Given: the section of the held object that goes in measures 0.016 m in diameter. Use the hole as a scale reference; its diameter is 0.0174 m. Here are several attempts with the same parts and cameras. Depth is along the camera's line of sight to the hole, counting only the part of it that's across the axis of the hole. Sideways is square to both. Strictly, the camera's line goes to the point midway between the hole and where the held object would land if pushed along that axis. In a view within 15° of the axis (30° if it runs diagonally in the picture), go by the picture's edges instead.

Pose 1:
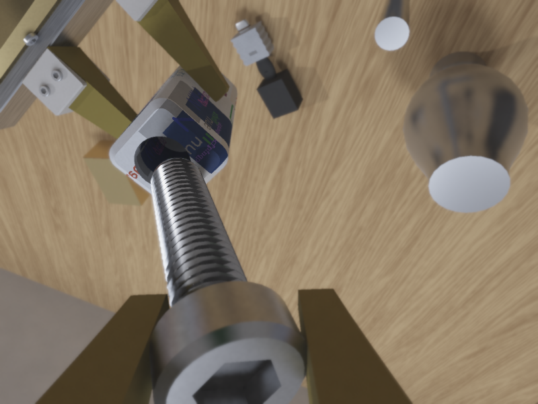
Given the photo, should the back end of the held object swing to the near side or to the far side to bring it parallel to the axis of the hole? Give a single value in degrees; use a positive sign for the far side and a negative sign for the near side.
8
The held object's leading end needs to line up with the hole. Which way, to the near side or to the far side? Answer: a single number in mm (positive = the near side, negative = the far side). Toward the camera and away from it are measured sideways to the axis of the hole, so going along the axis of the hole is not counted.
2.3
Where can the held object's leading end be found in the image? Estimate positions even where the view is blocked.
(176, 180)
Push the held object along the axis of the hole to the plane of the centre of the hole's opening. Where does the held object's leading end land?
(178, 176)

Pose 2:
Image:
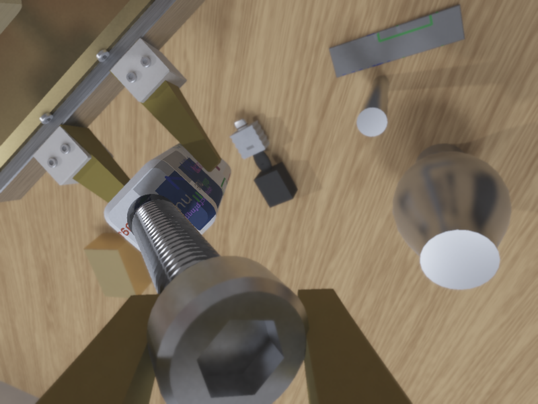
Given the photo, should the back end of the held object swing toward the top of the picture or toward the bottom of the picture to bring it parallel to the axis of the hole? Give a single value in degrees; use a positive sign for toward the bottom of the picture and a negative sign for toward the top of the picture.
1
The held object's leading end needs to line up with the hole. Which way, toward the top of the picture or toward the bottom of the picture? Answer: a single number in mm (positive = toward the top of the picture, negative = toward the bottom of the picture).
-0.1
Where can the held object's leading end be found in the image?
(157, 223)
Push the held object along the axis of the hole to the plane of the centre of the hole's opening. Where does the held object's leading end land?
(160, 219)

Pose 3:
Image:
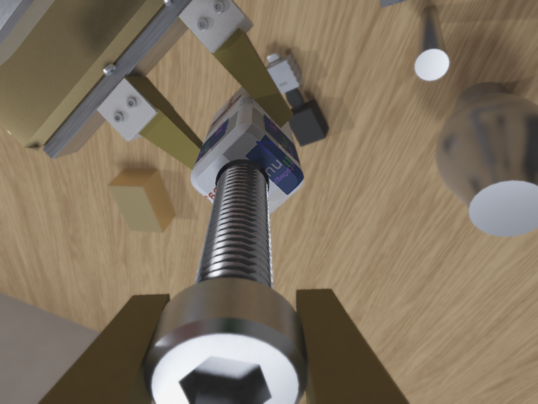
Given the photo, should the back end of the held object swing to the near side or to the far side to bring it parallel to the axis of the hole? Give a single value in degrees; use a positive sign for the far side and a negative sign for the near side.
0
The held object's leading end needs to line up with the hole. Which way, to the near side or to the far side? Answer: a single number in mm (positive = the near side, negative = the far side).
0.2
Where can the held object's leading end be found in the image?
(242, 186)
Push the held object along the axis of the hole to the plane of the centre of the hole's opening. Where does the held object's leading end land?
(242, 185)

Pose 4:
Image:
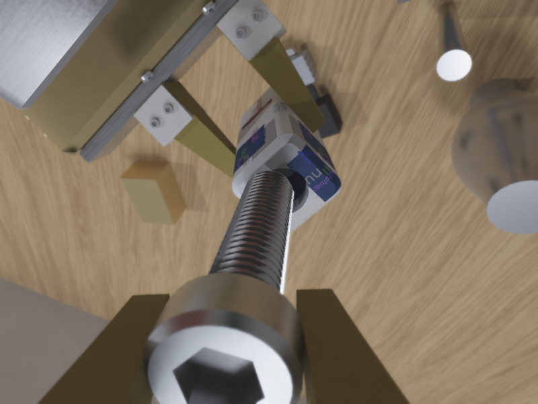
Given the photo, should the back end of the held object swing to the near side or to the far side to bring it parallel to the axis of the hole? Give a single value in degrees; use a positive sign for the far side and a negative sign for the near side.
5
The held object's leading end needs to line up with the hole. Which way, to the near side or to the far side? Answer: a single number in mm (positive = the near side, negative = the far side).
-2.1
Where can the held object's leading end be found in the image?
(269, 192)
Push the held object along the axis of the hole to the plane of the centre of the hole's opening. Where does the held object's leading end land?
(269, 187)

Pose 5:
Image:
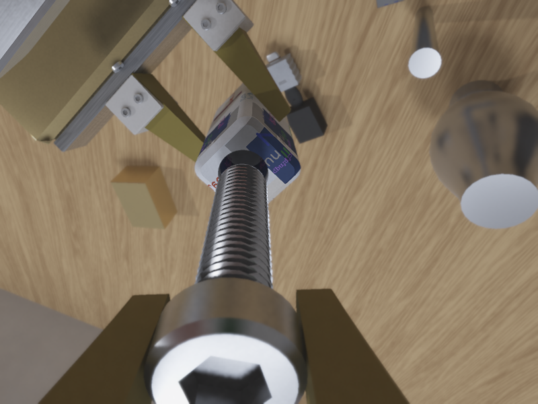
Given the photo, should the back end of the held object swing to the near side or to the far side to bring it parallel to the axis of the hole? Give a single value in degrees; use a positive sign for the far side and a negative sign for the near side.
0
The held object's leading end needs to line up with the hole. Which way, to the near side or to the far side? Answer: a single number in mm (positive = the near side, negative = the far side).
0.0
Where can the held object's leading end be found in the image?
(242, 186)
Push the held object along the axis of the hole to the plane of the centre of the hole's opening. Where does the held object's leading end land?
(243, 174)

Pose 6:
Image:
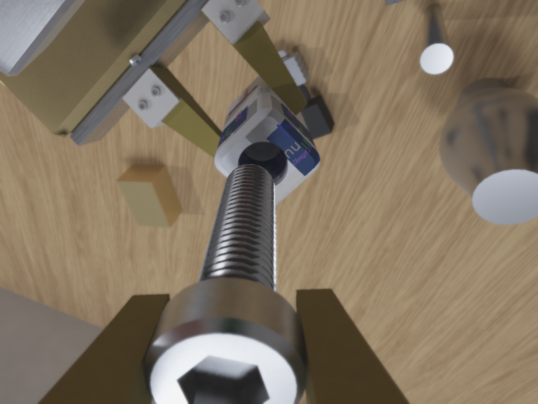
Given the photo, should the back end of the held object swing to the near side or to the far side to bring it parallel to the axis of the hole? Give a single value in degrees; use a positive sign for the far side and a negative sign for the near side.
0
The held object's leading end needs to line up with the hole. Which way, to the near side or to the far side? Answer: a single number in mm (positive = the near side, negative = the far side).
2.6
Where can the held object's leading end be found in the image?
(250, 186)
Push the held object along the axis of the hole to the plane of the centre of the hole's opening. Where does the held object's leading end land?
(250, 173)

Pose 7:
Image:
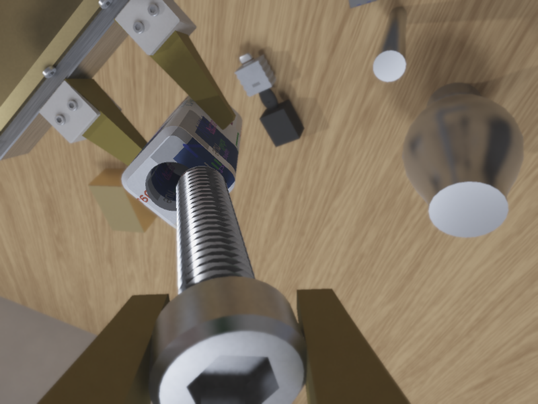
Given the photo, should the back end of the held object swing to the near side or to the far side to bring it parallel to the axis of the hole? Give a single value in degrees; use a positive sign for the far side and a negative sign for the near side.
5
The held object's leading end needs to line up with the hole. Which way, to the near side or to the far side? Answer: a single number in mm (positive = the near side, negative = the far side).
-4.5
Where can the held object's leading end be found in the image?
(201, 188)
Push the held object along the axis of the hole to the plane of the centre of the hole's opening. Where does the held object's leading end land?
(202, 185)
